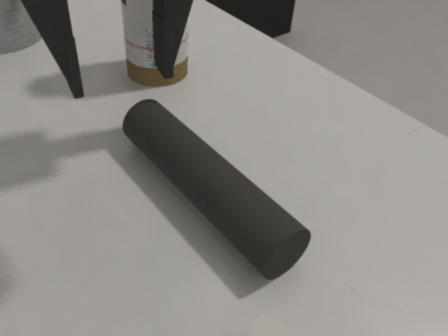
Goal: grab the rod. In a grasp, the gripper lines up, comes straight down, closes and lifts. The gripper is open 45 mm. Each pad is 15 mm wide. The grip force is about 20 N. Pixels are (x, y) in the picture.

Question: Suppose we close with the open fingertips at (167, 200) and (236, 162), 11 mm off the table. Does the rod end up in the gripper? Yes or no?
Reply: Yes
